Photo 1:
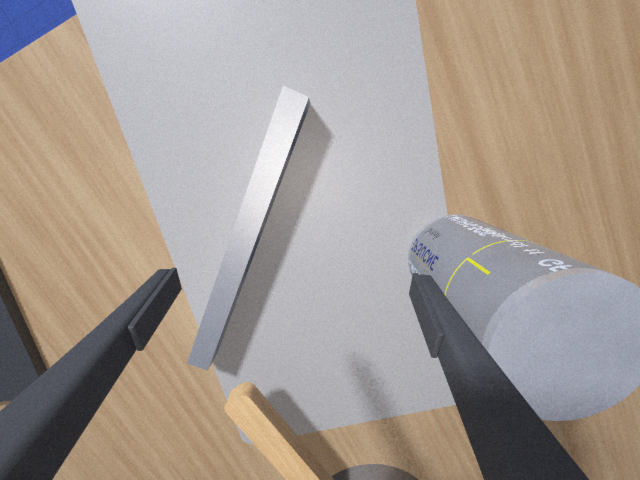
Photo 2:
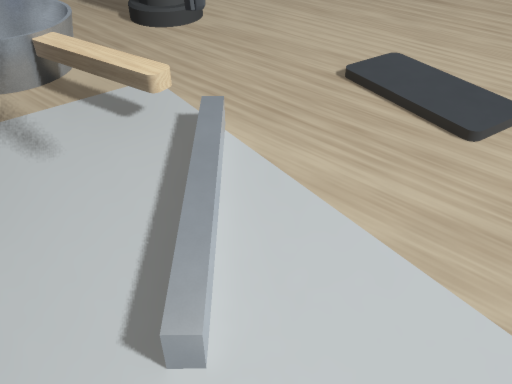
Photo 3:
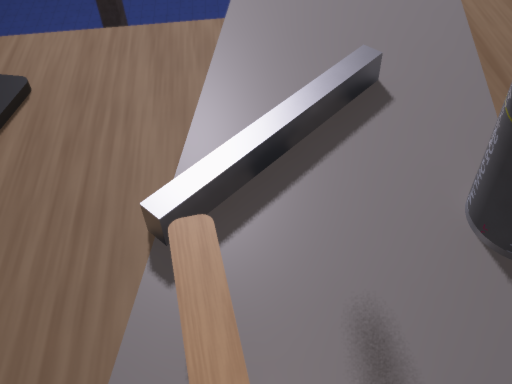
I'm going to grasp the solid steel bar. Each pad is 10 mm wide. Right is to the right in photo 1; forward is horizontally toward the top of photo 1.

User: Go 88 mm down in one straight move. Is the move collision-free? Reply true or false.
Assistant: true
